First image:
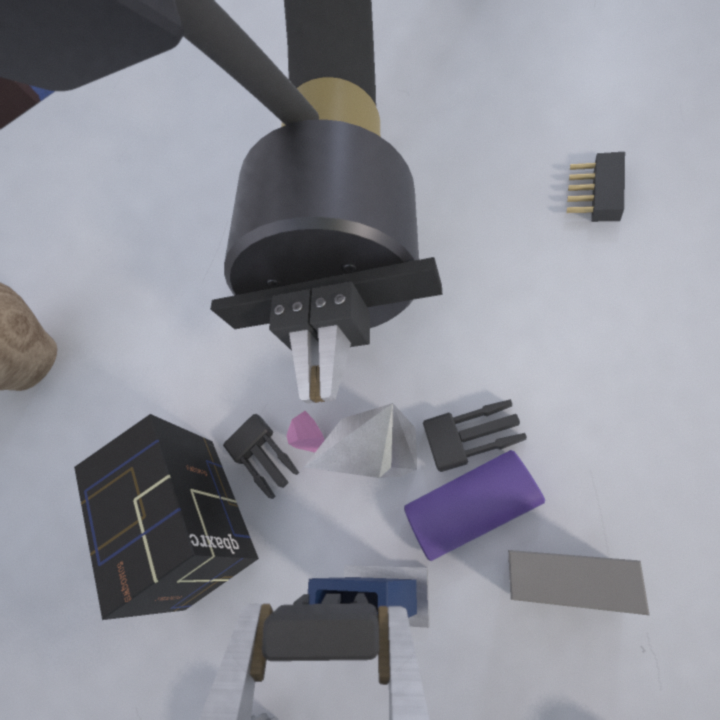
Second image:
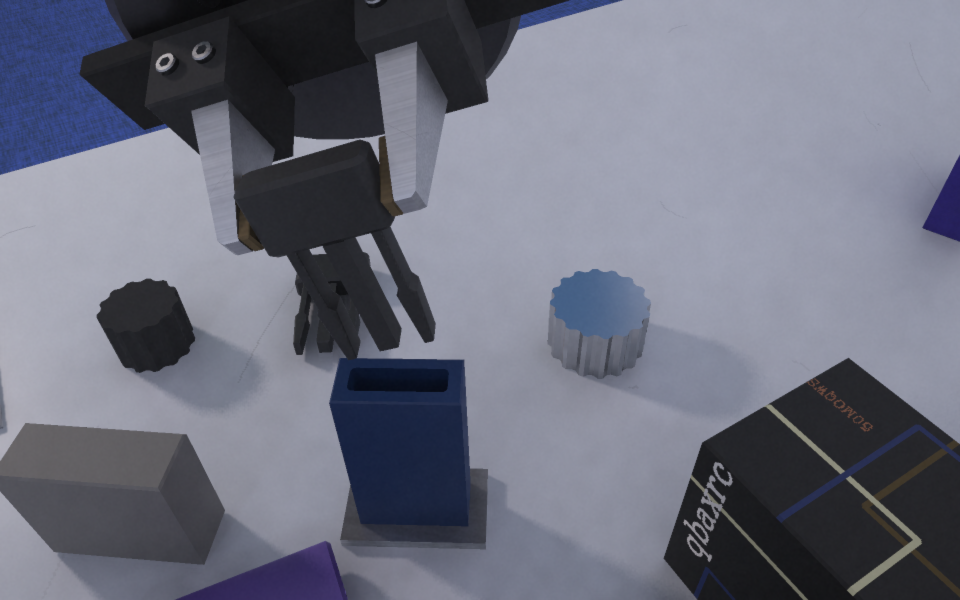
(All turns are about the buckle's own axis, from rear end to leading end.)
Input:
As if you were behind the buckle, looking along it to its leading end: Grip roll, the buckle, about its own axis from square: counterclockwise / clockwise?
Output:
Counterclockwise
